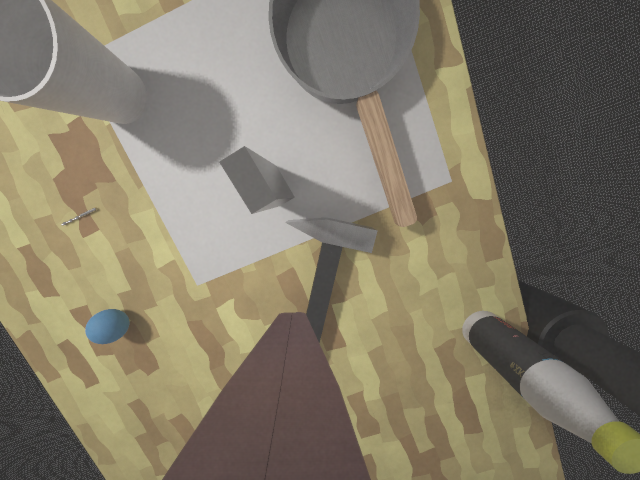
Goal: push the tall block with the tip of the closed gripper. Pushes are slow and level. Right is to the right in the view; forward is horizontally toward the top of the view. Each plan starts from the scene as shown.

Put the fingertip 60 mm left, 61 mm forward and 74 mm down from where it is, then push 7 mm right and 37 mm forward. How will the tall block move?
It starts to tip over.

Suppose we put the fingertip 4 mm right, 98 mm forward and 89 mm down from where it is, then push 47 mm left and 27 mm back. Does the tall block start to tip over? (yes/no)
yes

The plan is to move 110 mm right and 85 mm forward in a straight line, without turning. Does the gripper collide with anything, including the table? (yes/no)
no
